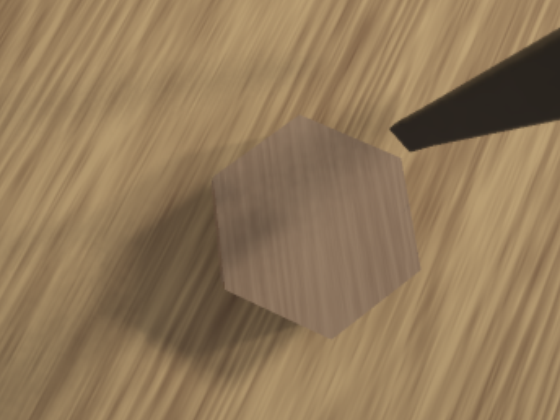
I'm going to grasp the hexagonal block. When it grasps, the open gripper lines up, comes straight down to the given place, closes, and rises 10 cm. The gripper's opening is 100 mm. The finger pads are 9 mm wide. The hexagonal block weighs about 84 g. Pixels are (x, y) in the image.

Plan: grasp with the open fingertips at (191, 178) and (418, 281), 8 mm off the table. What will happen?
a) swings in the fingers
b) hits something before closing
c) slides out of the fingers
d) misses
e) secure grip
e
